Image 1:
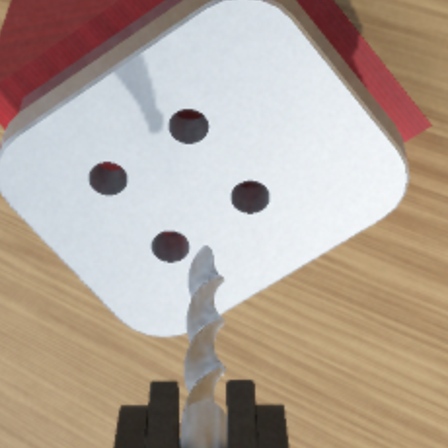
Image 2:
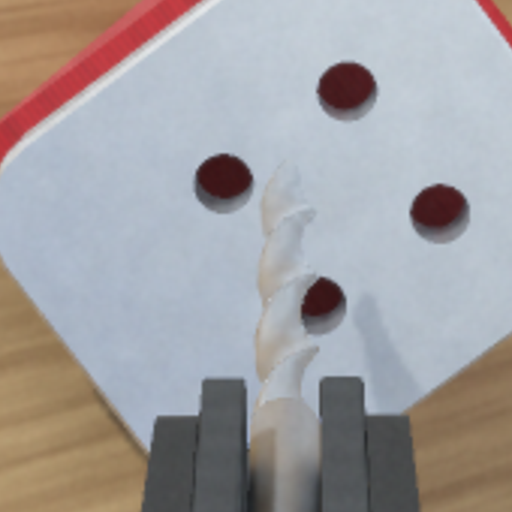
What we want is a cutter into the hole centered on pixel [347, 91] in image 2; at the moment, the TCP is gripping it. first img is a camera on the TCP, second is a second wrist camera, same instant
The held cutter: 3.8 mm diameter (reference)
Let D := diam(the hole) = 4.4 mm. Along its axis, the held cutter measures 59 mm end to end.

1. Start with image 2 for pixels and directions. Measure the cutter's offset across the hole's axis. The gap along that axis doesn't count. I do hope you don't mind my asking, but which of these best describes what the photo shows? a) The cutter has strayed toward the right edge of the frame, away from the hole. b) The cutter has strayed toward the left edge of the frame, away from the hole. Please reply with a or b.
b

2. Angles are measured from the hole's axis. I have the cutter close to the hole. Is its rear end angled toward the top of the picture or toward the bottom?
Bottom

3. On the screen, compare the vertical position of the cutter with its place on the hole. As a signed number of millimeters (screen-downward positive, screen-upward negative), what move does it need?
-4.9 mm

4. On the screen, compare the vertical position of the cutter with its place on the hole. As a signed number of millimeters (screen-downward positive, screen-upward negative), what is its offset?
+4.9 mm

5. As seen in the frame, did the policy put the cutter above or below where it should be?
Below
